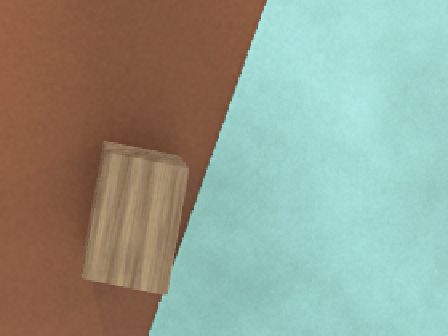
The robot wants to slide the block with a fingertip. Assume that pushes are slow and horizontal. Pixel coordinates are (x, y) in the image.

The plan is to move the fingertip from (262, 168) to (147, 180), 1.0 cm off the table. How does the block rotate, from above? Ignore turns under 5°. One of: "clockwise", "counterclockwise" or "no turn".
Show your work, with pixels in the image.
In the image, it goes mostly left.
The center of mass is at (133, 212). Projected to the push's height, it's at (132, 208).
The push's line passes above the center of mass.
Pushing left, above the center of mass, turns it counterclockwise.
Answer: counterclockwise
